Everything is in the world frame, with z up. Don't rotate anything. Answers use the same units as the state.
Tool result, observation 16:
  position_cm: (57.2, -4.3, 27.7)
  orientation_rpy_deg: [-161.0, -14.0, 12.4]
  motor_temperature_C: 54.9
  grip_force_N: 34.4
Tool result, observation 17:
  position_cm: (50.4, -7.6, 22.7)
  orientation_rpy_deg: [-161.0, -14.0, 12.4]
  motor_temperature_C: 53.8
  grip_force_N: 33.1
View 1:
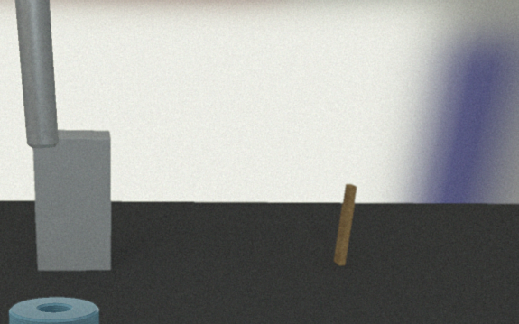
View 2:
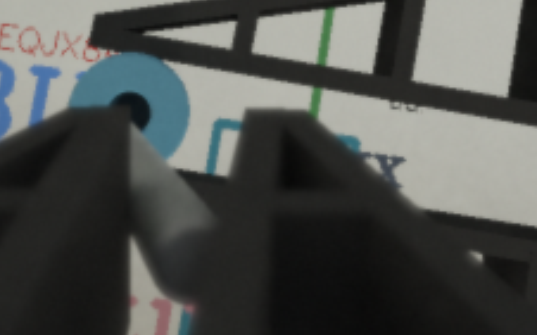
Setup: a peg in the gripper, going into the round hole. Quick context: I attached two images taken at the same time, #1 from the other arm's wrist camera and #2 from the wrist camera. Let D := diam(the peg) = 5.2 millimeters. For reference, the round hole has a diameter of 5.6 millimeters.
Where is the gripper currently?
(50.4, -7.6, 22.7)
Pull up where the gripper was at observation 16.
(57.2, -4.3, 27.7)
